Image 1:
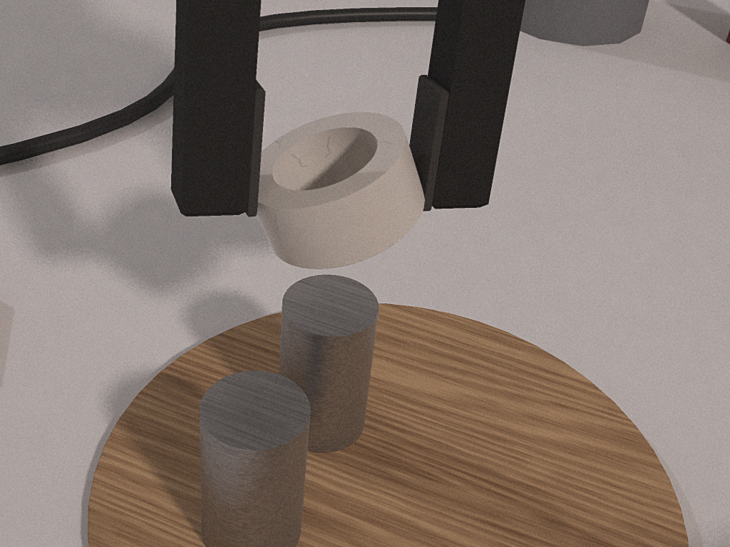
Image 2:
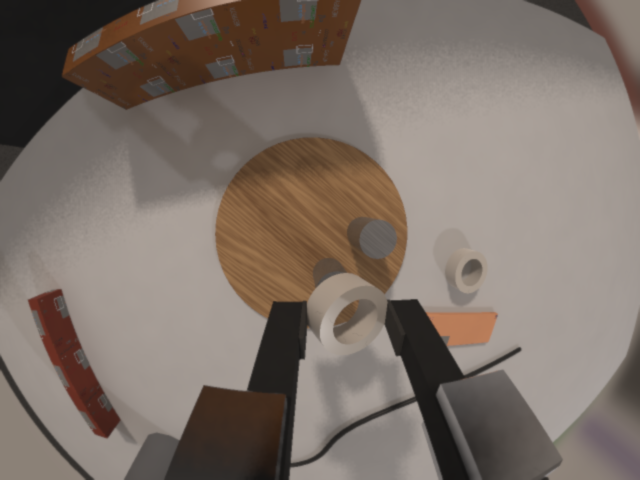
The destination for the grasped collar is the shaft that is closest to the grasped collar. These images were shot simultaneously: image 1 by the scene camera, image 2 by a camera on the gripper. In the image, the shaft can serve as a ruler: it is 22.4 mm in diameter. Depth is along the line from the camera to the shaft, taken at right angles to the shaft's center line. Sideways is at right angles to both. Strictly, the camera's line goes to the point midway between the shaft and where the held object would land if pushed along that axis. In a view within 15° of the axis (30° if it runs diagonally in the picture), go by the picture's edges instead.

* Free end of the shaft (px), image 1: (330, 304)
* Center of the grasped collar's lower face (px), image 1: (346, 218)
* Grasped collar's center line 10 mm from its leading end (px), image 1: (333, 180)
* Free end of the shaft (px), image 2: (336, 290)
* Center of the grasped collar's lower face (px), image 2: (338, 306)
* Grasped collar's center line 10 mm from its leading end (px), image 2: (349, 316)
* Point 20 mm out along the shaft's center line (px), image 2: (341, 303)
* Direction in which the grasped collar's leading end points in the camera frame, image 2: [-0.42, -0.23, 0.88]
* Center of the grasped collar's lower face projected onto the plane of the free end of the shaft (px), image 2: (332, 290)
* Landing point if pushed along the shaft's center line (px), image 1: (338, 302)

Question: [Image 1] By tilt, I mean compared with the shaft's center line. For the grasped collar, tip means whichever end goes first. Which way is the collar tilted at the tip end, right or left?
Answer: Right

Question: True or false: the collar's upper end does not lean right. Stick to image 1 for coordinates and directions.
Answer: true

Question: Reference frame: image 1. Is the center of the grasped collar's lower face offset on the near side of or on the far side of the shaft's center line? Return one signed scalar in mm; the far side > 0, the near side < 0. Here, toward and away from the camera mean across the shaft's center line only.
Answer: 0.9

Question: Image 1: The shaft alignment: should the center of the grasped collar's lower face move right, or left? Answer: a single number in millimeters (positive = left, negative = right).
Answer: 1.8

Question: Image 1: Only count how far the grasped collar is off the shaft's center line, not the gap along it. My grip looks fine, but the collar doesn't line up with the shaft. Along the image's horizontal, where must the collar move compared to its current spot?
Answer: To the left of it.

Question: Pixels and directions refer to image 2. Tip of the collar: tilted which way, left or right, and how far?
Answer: 16° to the left

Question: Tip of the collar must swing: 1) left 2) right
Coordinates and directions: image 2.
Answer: 2
